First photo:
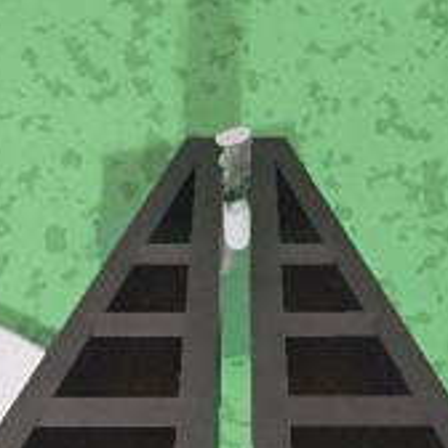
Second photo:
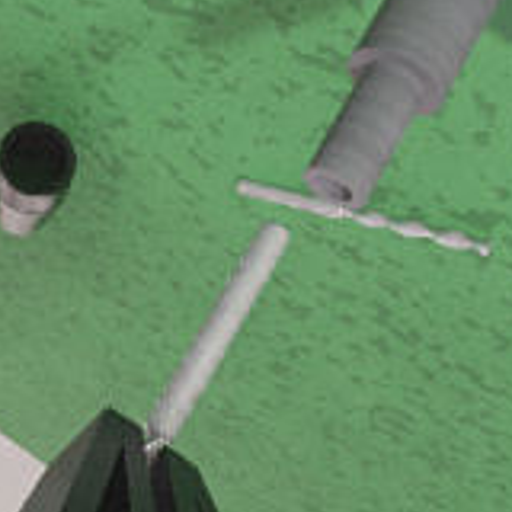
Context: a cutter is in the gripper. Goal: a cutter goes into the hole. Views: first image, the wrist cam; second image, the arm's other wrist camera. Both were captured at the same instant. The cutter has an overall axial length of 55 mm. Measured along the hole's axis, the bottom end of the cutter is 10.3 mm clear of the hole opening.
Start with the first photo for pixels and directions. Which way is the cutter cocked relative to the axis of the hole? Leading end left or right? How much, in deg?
0 degrees
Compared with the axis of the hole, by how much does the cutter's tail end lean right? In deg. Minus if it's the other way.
0
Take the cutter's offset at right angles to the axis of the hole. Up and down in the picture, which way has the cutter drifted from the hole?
Down
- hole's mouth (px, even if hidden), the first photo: [199, 213]
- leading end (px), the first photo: [237, 237]
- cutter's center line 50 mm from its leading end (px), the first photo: [234, 149]
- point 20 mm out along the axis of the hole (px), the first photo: [193, 184]
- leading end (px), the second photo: [277, 228]
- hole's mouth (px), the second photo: [333, 189]
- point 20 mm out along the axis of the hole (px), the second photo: [246, 342]
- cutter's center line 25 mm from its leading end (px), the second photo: [155, 438]
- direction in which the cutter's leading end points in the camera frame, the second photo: [0.50, -0.84, 0.23]
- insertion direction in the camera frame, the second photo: [0.50, -0.84, 0.23]
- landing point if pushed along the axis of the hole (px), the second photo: [324, 147]
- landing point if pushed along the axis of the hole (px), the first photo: [237, 249]
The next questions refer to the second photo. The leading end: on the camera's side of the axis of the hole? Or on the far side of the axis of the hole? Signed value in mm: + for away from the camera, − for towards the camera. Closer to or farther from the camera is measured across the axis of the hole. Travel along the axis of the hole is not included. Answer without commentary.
-7.5
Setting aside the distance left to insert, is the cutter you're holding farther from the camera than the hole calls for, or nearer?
Nearer
